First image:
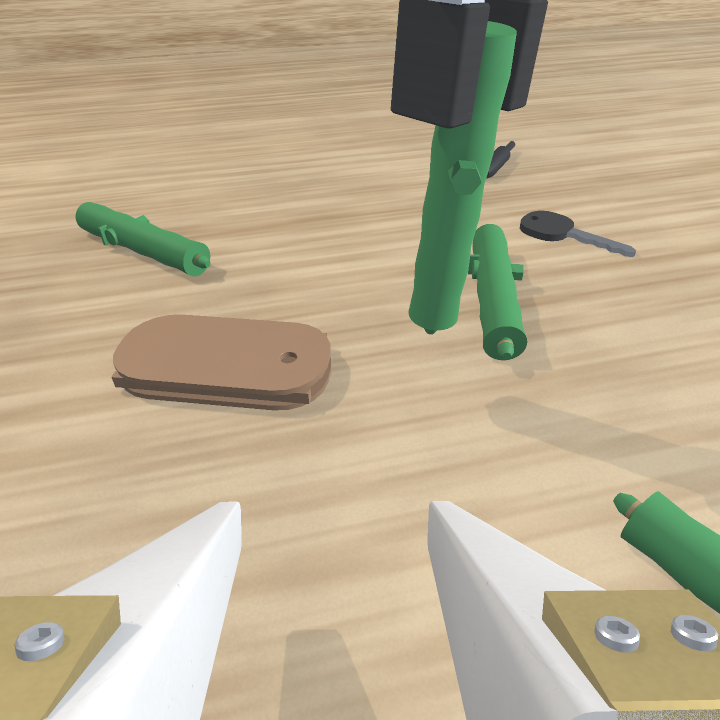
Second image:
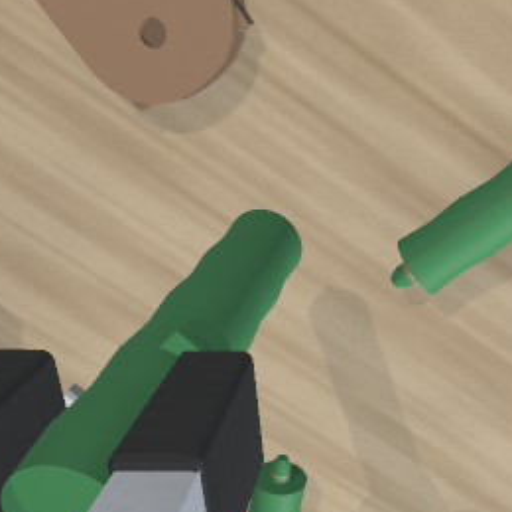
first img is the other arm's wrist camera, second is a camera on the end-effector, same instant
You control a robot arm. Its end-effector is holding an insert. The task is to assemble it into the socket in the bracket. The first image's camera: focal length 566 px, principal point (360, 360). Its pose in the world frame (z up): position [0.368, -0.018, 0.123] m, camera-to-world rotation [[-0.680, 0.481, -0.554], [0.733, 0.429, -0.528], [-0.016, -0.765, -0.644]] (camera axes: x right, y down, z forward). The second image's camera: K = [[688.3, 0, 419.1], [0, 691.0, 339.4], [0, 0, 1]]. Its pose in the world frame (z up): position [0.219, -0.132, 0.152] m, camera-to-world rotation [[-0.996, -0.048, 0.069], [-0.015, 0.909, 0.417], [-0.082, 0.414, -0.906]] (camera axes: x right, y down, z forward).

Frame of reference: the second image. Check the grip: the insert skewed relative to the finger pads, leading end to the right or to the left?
Right

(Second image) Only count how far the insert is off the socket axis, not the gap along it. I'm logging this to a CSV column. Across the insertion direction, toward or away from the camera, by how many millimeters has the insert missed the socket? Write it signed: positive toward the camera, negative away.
10.9

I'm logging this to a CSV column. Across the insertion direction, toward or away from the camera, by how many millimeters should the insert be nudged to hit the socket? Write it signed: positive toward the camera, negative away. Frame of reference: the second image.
-10.9

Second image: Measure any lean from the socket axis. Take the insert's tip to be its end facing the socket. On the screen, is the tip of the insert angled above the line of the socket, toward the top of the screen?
Yes
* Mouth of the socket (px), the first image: (288, 357)
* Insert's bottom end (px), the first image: (430, 331)
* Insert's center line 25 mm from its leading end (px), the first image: (443, 258)
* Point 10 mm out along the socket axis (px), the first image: (285, 332)
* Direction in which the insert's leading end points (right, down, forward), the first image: [-0.05, 0.73, 0.68]
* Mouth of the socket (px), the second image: (152, 32)
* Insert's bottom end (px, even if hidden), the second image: (273, 233)
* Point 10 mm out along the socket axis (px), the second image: (128, 33)
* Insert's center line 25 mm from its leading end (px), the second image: (234, 286)
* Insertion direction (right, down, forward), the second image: [0.08, -0.41, 0.91]
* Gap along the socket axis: 13.8 mm
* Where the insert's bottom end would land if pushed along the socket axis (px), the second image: (291, 215)
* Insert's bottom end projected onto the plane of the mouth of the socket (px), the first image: (427, 367)

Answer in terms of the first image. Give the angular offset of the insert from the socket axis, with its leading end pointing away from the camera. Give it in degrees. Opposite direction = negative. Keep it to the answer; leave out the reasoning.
3

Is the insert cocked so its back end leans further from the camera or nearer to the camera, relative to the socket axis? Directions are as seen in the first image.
Nearer
